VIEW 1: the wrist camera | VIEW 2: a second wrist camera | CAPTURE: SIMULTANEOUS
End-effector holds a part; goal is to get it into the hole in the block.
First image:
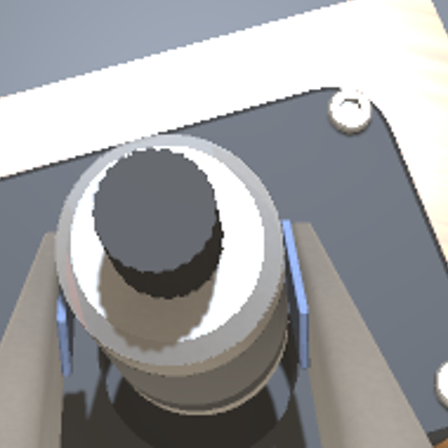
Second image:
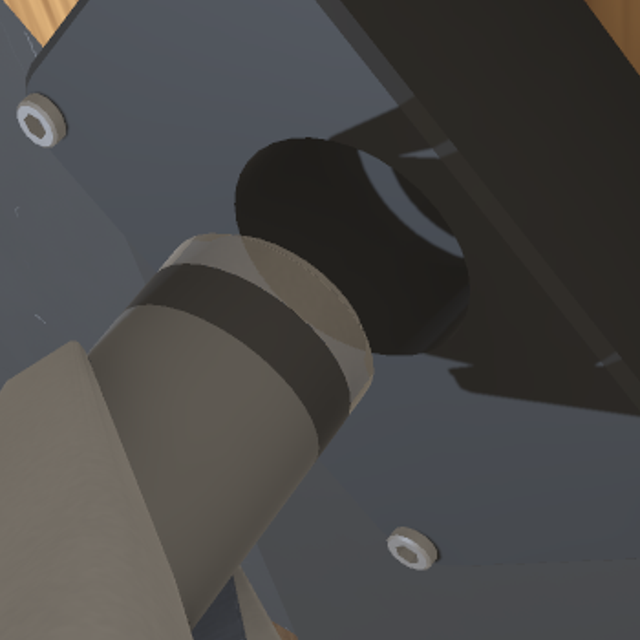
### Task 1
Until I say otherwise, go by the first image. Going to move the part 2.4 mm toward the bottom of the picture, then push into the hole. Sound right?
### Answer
No. Swing the part's tail end 4° right, pivoting on its leading end. Then make that move, and push it straight in.
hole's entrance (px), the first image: [197, 349]
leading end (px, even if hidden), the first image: [196, 319]
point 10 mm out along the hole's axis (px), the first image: [197, 337]
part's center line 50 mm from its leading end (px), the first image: [158, 221]
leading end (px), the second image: [277, 310]
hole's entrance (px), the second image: [344, 253]
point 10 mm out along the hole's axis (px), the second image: [289, 313]
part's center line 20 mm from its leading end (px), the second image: [167, 450]
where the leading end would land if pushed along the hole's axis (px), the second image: [328, 255]
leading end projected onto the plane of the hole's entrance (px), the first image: [196, 332]
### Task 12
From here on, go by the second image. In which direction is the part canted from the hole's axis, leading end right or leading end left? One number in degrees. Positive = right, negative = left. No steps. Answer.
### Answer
-4
